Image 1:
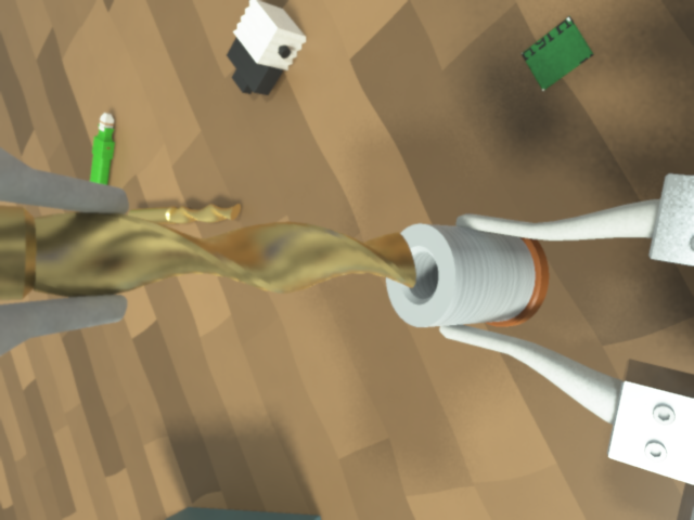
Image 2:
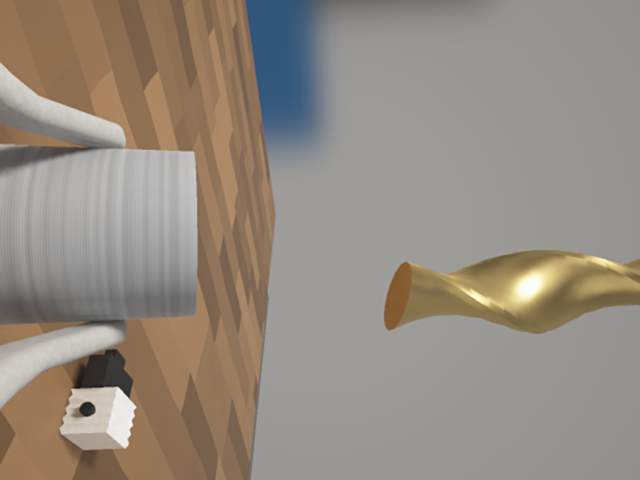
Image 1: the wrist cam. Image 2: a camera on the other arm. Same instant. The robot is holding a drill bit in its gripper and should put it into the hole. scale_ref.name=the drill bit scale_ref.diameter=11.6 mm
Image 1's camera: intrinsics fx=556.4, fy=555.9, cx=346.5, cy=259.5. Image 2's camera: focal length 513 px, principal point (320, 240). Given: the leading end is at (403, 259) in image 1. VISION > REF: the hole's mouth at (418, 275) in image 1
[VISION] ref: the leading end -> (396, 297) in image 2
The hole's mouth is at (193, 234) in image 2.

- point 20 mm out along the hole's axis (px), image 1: (350, 275)
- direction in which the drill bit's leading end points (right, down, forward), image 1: [0.83, 0.01, 0.56]
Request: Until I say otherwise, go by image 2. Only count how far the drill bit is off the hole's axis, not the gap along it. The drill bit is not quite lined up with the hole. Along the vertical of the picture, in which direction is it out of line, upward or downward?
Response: Downward
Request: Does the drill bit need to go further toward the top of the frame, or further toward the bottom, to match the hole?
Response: Further toward the top
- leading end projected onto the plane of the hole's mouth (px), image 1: (492, 260)
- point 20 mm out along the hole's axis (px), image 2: (317, 233)
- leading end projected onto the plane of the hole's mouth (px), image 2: (201, 305)
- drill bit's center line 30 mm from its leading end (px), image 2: (589, 289)
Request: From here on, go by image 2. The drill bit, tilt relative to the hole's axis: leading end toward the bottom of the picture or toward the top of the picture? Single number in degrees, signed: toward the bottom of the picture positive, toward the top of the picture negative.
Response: 0
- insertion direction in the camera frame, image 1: [0.82, 0.01, 0.57]
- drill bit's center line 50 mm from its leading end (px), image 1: (118, 254)
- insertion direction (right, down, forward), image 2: [-0.96, 0.01, -0.27]
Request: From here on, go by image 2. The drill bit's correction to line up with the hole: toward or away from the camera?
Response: Away
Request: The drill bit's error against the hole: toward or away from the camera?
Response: Toward
